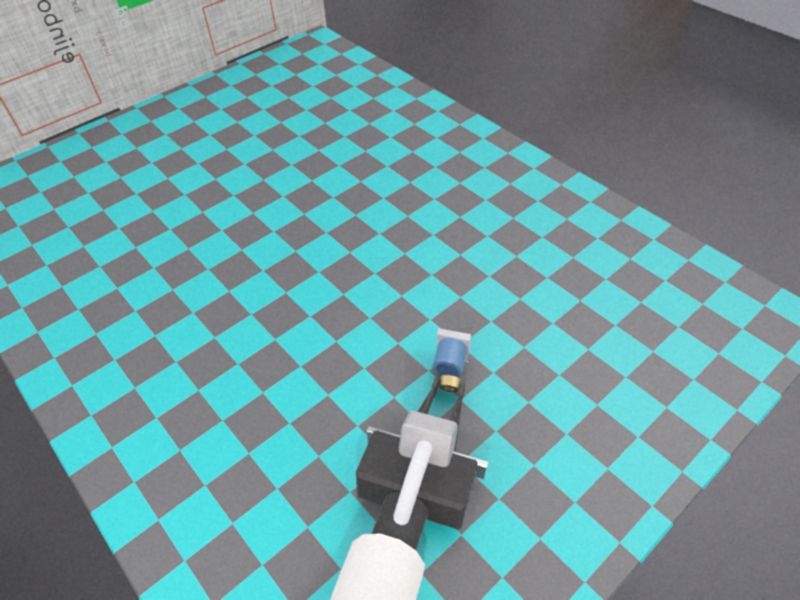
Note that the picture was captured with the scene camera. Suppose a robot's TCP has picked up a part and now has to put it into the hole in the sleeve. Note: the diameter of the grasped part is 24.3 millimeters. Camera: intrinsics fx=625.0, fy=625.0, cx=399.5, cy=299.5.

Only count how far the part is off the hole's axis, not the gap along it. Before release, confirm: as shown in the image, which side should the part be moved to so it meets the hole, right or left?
Left
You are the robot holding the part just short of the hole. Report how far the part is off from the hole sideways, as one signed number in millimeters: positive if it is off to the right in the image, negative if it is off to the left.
+6 mm
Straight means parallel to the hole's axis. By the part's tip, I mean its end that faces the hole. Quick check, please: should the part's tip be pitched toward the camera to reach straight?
No
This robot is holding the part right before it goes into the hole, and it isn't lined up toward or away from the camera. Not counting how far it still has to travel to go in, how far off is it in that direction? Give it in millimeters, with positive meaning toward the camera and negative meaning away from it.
-7 mm
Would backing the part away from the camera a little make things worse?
Yes
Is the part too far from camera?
Yes
